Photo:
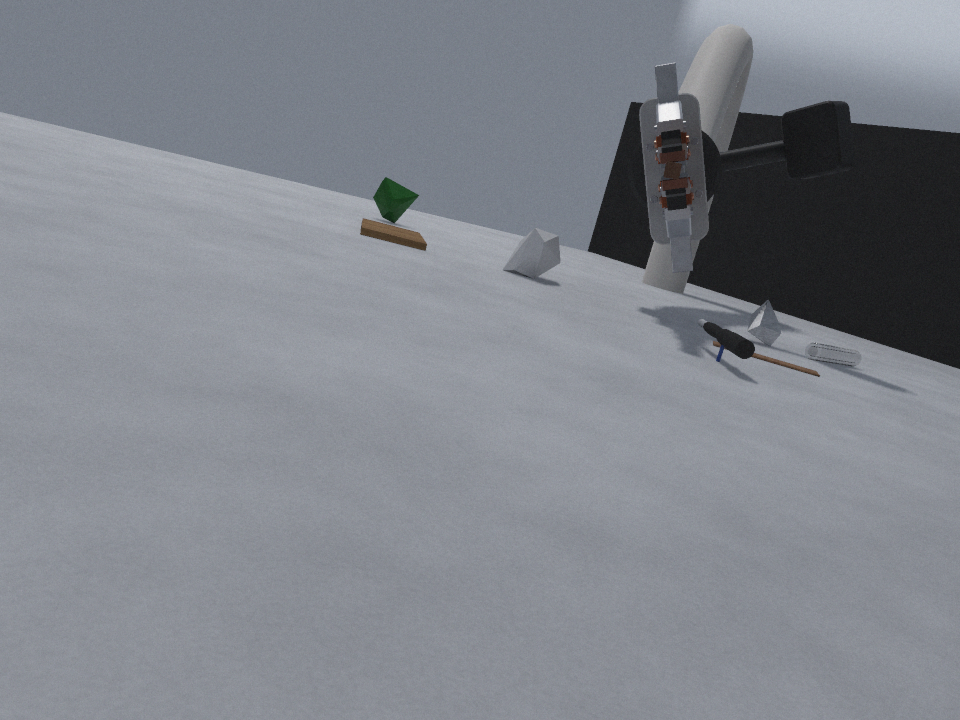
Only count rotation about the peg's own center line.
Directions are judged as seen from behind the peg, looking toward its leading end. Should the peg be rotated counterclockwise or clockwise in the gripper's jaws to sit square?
Clockwise
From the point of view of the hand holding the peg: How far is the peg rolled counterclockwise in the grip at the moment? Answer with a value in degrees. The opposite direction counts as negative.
16
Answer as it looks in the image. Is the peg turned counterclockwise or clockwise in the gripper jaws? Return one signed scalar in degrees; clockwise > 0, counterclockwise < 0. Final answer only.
16
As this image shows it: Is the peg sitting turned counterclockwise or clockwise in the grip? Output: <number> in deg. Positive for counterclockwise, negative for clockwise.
-16
